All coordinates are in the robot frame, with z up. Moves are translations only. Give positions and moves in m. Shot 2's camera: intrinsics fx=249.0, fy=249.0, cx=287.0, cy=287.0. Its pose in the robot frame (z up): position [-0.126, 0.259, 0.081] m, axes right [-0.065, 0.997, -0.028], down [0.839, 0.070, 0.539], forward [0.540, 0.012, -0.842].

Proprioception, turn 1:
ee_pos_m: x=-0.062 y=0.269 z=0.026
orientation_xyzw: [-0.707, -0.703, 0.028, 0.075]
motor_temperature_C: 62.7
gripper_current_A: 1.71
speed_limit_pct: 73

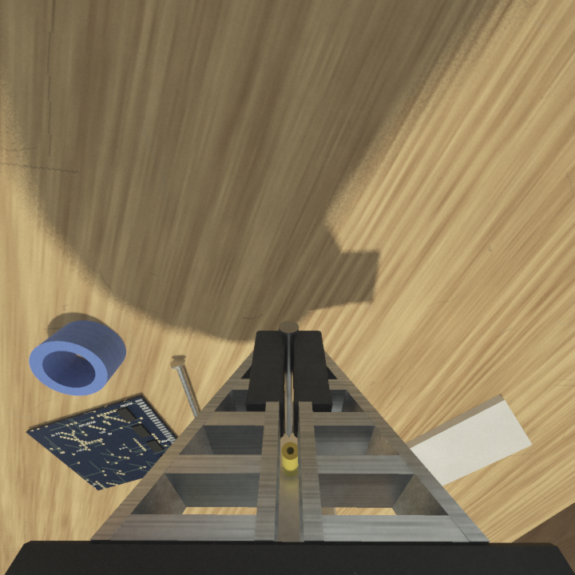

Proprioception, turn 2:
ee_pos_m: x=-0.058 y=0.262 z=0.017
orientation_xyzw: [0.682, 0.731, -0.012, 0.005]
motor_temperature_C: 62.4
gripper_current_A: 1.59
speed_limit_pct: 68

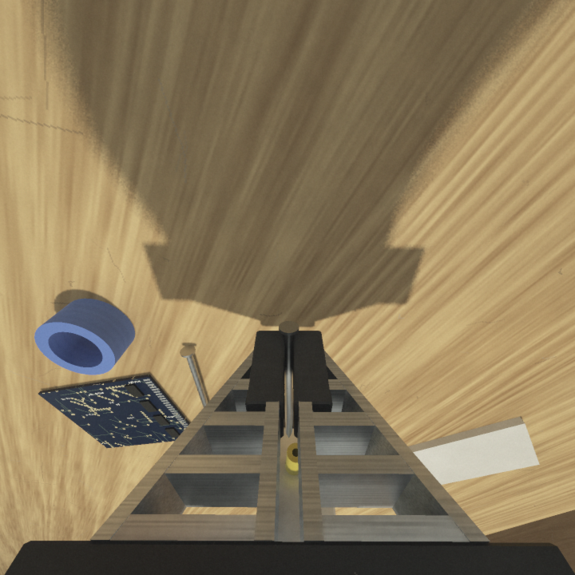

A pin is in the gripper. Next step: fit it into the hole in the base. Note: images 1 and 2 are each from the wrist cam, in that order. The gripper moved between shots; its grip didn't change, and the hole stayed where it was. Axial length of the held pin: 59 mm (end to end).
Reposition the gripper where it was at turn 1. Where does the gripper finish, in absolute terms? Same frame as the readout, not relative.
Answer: x=-0.062 y=0.269 z=0.026

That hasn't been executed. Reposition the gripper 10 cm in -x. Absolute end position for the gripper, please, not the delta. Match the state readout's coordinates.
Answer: x=-0.158 y=0.262 z=0.017
